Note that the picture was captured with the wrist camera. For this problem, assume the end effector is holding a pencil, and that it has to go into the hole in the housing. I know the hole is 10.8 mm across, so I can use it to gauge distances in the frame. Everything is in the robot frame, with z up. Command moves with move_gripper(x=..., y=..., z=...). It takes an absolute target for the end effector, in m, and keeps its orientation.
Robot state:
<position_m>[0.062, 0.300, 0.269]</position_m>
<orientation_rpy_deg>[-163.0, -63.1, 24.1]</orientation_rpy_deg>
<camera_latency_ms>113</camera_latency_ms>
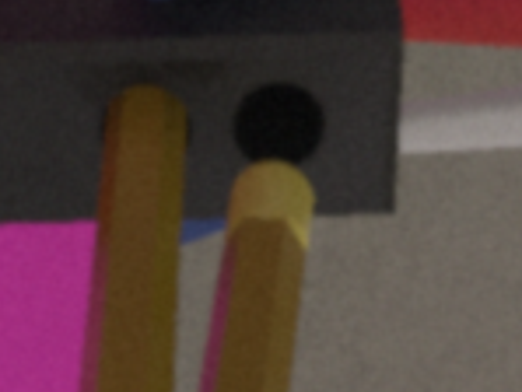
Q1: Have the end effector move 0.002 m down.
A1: move_gripper(x=0.062, y=0.300, z=0.267)
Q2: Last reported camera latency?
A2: 113 ms
